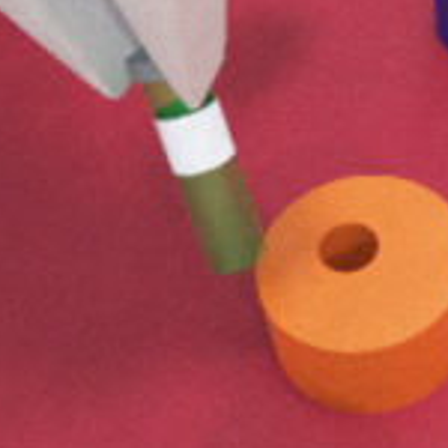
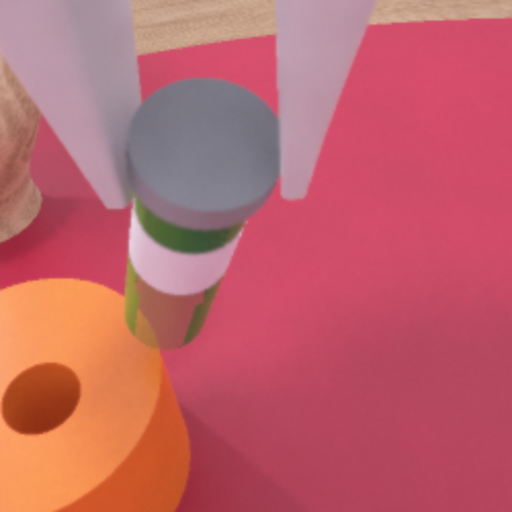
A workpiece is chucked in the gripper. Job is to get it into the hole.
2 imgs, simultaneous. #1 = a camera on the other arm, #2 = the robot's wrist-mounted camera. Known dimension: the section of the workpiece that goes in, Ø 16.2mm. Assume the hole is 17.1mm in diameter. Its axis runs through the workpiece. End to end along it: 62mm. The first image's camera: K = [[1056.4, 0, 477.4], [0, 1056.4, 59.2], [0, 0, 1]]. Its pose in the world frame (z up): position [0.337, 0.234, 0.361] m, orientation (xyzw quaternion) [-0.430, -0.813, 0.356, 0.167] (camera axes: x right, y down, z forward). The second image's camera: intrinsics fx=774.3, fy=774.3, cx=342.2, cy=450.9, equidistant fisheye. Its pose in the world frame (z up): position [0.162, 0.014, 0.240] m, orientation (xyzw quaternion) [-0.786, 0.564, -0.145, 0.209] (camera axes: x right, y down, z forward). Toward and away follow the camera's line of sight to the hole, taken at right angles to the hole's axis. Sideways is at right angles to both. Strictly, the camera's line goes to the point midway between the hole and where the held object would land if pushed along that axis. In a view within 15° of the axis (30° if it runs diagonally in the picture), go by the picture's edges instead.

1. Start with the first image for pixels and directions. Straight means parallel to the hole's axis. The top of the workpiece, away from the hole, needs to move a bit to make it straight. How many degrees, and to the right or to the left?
4° to the right
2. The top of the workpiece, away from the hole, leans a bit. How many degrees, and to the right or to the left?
4° to the left
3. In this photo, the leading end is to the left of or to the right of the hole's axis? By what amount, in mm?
Left, 29.2 mm
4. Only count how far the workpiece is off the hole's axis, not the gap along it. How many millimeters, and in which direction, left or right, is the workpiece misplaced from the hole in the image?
29.2 mm, left
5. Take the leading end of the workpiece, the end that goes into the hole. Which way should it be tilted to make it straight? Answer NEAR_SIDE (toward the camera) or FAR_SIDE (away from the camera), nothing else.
FAR_SIDE
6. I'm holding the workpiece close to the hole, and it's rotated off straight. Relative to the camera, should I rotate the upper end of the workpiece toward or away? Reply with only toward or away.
toward
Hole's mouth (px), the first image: [348, 247]
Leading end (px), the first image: [239, 259]
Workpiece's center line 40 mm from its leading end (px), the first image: [192, 127]
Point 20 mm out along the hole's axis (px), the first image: [339, 202]
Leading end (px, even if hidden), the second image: [164, 311]
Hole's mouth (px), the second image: [40, 397]
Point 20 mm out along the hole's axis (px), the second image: [4, 335]
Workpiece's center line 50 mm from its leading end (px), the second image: [195, 188]
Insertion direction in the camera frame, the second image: [0.01, 0.49, 0.87]
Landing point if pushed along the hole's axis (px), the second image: [170, 331]
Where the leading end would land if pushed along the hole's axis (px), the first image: [243, 272]
